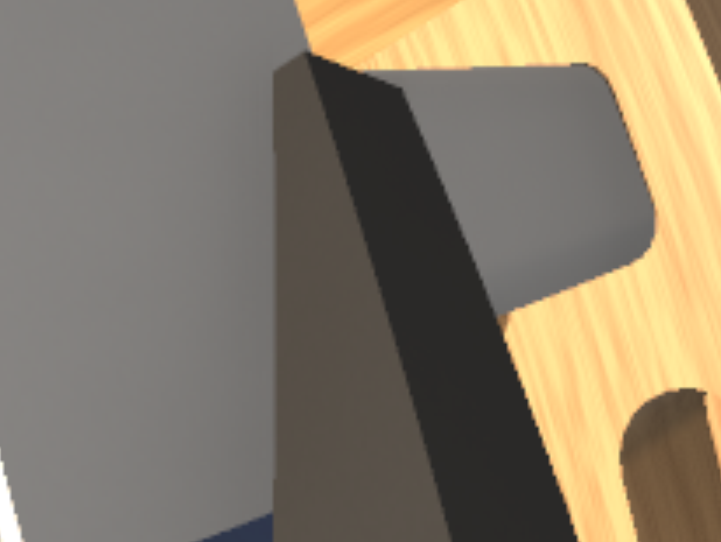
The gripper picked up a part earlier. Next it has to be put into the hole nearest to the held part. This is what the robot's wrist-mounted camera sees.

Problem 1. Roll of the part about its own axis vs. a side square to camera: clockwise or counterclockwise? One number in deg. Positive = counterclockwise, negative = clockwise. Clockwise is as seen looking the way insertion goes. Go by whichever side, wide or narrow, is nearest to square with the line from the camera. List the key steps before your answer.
Across its tip, its midline runs from (565, 74) to (631, 255)
Square to the camera, that would run from (580, 69) to (615, 259)
So it's rolled about 11° counterclockwise
Answer: 11
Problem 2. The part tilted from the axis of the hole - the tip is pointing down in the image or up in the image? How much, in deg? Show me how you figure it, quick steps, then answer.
Tip at (599, 164)
50 mm back along its center line: (438, 196)
If it were straight, that would be at (441, 177)
The difference has a component of 18.7 px down in the image
At about 6.92 px/mm, that's 18.7 / 6.92 = 2.7 mm
Its rear end leans asin(2.7 / 50) = 3° that way, so its tip points up in the image
Answer: up, 3°
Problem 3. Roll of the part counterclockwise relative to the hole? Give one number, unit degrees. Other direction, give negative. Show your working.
Across its tip, its midline runs from (565, 74) to (631, 255)
Matched to the hole, that would run from (565, 75) to (631, 255)
So it's rolled about 0°
Answer: 0
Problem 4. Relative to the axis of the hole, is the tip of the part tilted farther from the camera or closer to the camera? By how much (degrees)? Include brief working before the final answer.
Tip at (599, 164)
50 mm back along its center line: (438, 196)
If it were straight, that would be at (441, 177)
The difference has a component of 4.8 px farther from the camera
At about 5.48 px/mm, that's 4.8 / 5.48 = 0.9 mm
Its rear end leans asin(0.9 / 50) = 1° that way, so its tip points closer to the camera
Answer: closer, 1°
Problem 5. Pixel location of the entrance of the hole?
(597, 162)
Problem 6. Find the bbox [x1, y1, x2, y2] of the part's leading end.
[548, 71, 652, 258]
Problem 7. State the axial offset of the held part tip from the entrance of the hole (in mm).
1.1 mm
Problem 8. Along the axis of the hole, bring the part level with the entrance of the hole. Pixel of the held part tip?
(602, 163)
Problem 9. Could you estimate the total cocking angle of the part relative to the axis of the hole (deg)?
3°
